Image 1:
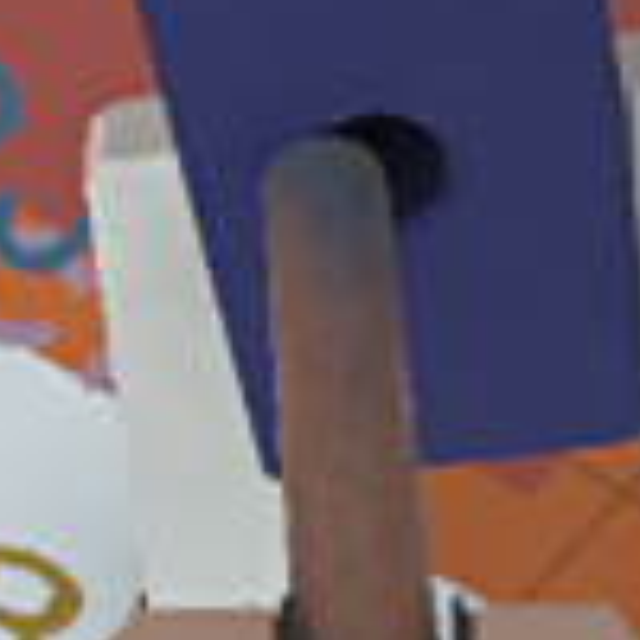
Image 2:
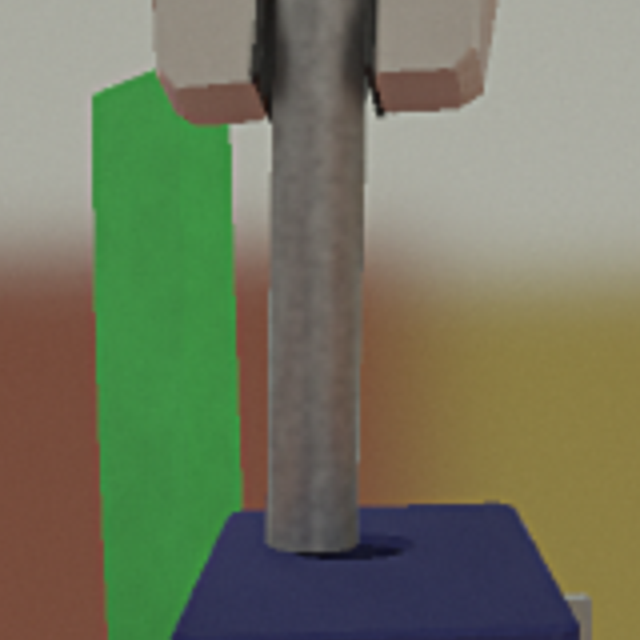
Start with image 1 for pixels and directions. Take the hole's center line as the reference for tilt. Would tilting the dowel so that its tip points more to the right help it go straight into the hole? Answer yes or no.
yes

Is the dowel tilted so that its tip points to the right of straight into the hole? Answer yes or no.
no

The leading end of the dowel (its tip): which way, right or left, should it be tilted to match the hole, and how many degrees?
Right, 3°

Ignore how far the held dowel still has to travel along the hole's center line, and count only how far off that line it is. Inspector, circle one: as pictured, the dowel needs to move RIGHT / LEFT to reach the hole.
Right

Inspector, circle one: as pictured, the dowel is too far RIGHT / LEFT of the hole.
Left

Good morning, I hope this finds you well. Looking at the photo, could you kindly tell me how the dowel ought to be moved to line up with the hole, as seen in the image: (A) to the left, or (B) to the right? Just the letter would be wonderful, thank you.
B
